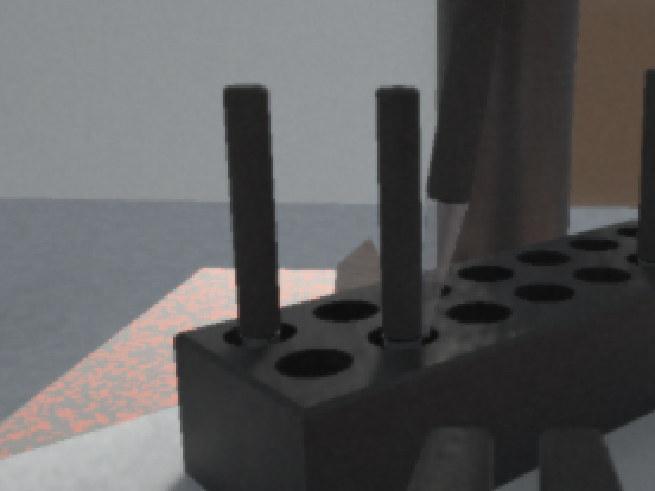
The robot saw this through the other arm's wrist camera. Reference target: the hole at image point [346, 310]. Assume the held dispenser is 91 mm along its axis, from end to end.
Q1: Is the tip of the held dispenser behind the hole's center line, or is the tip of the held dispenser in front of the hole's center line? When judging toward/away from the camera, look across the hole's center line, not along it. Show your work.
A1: Lower end at x=424, y=334, hole at x=346, y=310
Gap along the axis ≈ 5.2 mm
Pushed straight in, it lands at x=424, y=355
Its miss has a component of 48.3 px toward the viewer
Scale that way ≈ 1.46 px/mm
Offset = 48.3 / 1.46 = 33.1 mm
=> In front
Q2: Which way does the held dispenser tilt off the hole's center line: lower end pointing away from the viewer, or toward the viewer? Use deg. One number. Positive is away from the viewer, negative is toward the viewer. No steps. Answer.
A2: 2
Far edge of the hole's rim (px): x=347, y=300
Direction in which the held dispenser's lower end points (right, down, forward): [-0.18, 0.95, 0.24]
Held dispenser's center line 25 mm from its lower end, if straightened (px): x=422, y=226
